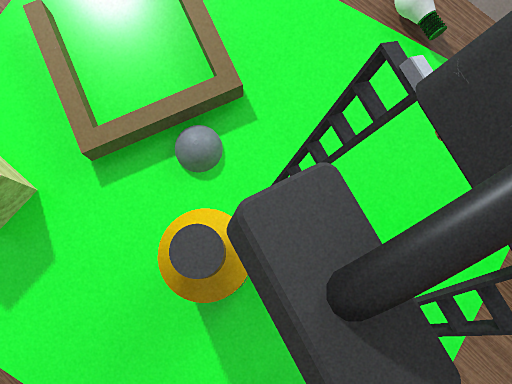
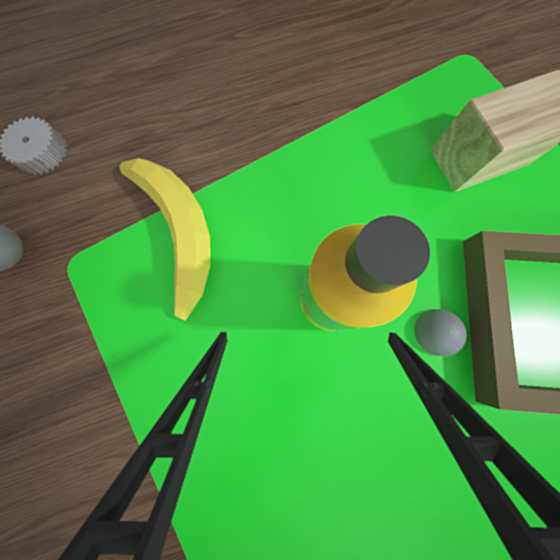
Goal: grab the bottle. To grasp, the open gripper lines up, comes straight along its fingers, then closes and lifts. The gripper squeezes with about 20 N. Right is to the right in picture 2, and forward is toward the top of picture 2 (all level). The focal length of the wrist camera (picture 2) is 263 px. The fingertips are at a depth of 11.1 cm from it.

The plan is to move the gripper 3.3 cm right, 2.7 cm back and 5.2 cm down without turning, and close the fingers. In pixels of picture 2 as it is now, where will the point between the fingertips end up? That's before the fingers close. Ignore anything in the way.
(356, 382)

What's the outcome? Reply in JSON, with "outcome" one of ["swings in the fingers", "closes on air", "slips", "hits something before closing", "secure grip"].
{"outcome": "closes on air"}

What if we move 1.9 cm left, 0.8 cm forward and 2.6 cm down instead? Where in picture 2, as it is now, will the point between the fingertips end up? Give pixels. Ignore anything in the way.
(267, 321)

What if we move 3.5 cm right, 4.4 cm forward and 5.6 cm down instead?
(350, 269)

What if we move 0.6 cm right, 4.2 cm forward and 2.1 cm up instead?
(326, 223)

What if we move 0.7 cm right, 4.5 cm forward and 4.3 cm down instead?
(311, 262)

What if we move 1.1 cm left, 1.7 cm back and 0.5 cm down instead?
(281, 377)

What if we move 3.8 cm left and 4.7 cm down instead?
(236, 336)

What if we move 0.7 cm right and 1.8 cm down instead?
(319, 337)

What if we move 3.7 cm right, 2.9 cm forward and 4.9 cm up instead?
(463, 224)
